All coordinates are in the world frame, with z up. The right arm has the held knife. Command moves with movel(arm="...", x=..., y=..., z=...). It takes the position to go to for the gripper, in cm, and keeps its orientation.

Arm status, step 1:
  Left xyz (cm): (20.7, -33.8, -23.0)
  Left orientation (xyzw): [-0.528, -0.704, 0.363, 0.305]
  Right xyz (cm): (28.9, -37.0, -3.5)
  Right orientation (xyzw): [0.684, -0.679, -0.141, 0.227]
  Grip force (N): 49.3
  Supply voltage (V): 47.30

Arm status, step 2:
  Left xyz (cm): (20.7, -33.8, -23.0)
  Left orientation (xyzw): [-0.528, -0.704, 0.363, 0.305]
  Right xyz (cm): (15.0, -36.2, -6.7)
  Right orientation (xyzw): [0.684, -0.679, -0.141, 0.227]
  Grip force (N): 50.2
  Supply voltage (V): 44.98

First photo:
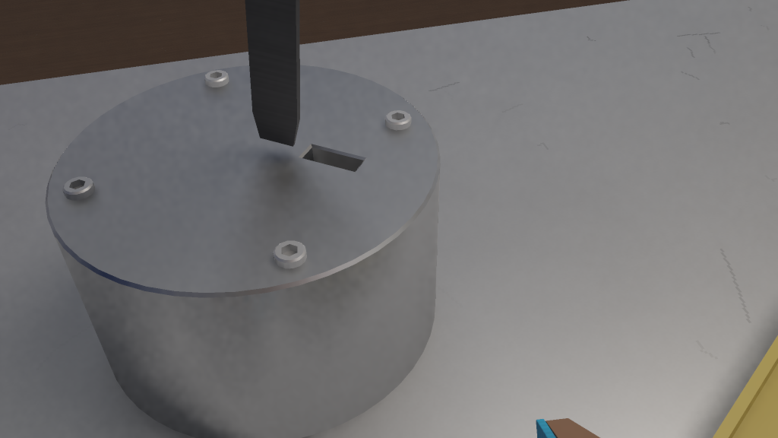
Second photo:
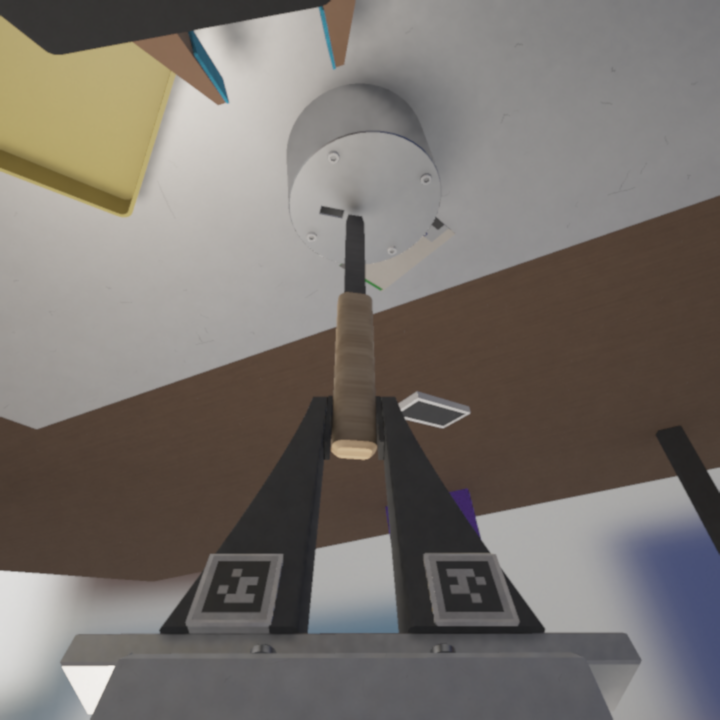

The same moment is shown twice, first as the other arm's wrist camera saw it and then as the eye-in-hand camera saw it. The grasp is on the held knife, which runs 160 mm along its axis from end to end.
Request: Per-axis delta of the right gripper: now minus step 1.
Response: (-13.9, 0.8, -3.2)

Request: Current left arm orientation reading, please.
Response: [-0.528, -0.704, 0.363, 0.305]

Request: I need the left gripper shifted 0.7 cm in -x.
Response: movel(arm="left", x=20.0, y=-33.8, z=-23.0)
